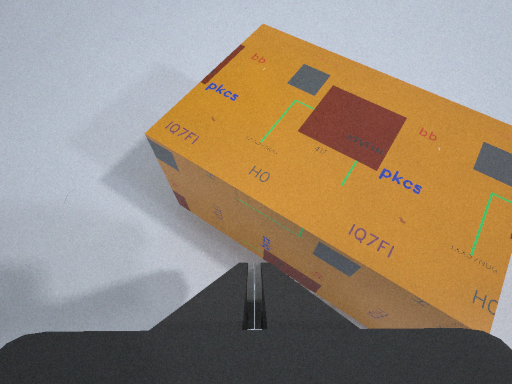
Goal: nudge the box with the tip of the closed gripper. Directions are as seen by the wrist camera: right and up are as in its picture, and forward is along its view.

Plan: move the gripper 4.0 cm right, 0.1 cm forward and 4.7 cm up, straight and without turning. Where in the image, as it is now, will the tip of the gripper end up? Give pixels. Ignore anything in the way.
(360, 148)

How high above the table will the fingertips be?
8.2 cm

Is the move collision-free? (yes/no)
no
